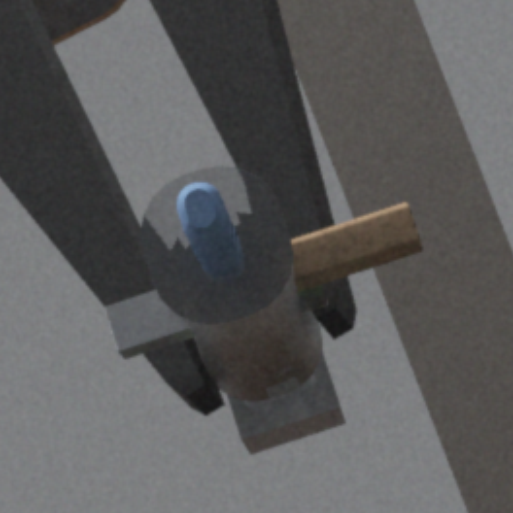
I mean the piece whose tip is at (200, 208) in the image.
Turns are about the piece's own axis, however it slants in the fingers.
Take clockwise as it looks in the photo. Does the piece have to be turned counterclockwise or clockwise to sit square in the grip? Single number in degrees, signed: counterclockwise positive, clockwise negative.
+11
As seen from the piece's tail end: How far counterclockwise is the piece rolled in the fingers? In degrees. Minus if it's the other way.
+11
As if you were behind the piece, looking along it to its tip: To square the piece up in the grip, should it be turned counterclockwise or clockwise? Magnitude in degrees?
clockwise, 11°
